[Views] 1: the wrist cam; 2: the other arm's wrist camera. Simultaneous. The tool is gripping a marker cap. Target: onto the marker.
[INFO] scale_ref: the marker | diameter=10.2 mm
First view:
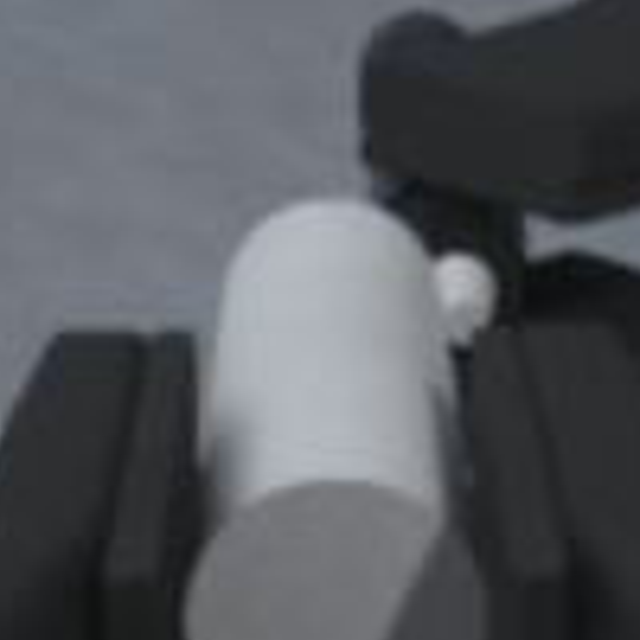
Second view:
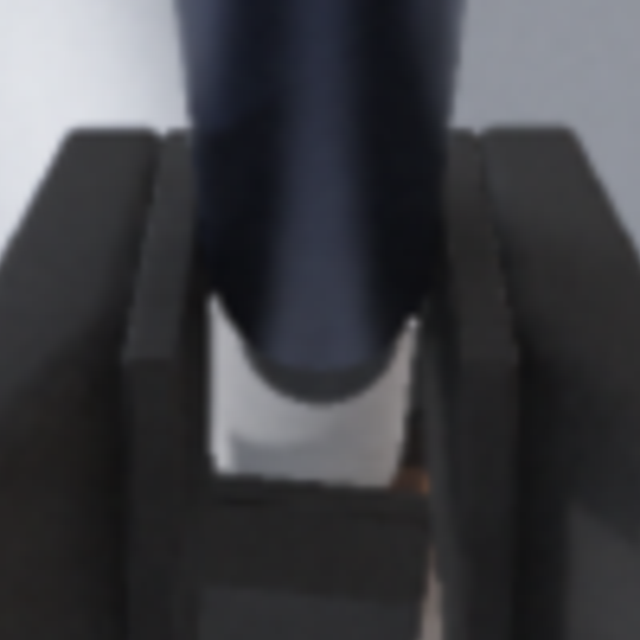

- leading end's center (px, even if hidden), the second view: (304, 220)
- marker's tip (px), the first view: (463, 323)
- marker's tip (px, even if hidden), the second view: (320, 361)
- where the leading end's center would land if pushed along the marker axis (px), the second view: (304, 214)
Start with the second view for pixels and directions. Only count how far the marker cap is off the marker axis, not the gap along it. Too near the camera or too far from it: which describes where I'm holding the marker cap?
Too far from it.
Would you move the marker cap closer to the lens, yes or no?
Yes
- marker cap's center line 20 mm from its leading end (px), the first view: (333, 409)
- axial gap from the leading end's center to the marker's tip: 1.0 mm
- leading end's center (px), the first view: (331, 303)
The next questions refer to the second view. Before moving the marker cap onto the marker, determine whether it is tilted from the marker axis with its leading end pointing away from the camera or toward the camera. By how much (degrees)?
0°
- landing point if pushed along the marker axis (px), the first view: (331, 298)
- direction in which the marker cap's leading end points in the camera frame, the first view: [0.00, -0.25, 0.97]
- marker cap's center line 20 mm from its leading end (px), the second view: (306, 322)
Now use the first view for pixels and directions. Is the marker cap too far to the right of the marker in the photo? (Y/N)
N
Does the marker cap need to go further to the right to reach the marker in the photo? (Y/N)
Y
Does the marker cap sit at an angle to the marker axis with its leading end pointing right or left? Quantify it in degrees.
0°
